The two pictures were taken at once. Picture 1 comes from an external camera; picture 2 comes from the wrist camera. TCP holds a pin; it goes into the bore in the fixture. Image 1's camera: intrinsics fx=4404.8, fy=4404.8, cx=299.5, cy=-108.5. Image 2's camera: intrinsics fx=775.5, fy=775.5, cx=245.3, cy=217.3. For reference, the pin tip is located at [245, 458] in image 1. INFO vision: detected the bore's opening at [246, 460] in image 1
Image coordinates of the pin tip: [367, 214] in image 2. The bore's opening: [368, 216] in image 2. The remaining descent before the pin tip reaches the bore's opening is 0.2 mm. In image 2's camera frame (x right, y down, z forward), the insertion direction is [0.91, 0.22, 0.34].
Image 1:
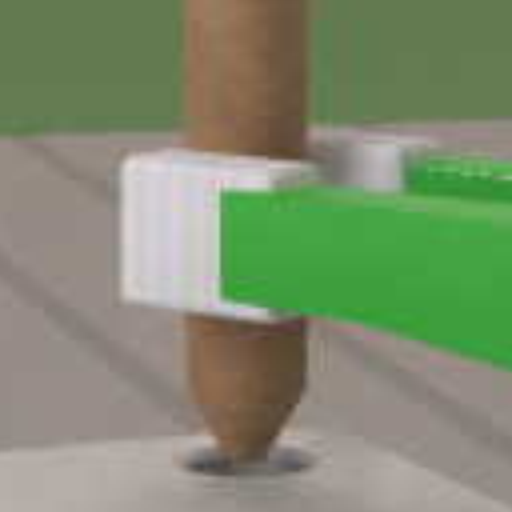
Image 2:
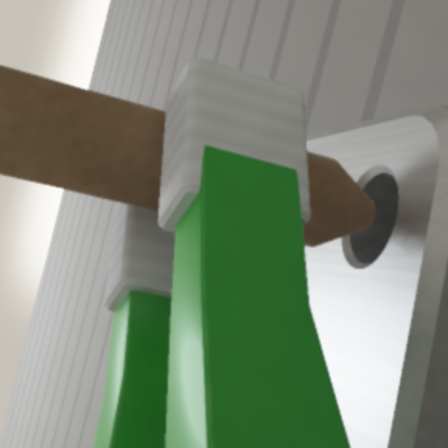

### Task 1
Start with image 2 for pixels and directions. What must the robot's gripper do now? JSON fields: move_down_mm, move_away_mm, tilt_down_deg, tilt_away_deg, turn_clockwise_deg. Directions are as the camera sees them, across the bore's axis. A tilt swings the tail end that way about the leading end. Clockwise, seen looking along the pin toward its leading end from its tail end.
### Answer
{"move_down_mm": 0.2, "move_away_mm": 0.0, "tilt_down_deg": 0, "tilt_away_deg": 0, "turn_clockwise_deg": 0}
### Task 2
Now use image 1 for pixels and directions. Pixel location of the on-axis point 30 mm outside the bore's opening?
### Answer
[247, 123]
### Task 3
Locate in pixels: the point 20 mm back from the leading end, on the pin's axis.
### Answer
[246, 234]
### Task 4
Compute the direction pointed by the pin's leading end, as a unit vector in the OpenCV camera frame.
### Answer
[0.00, 1.00, 0.08]
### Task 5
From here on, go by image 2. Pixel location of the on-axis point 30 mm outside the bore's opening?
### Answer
[129, 155]
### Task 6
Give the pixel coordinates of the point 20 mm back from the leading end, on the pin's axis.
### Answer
[214, 175]
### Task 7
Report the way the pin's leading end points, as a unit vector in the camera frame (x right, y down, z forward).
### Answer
[0.91, 0.22, 0.34]
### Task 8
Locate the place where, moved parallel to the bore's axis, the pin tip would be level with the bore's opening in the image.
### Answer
[368, 215]
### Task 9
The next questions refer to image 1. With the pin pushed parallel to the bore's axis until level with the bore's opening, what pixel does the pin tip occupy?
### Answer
[245, 460]
